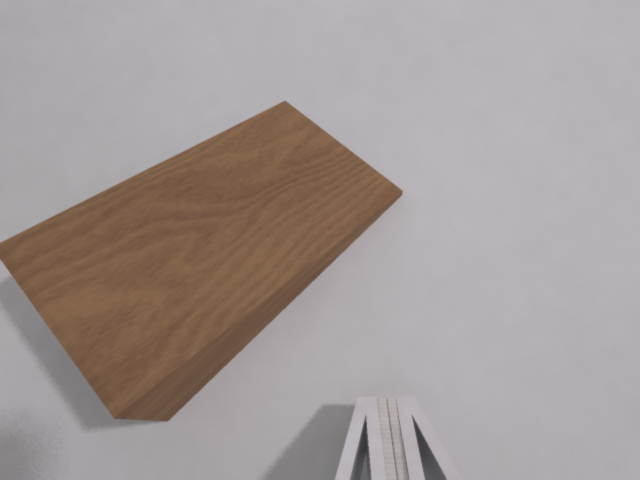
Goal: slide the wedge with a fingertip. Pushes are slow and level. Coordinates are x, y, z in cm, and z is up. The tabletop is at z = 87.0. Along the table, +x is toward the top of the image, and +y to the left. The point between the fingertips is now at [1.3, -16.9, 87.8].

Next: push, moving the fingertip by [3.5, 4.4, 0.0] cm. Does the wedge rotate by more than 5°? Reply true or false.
false

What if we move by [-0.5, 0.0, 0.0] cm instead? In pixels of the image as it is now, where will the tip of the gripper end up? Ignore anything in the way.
[386, 438]

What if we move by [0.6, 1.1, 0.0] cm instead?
[340, 393]

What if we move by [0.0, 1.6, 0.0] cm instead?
[324, 415]
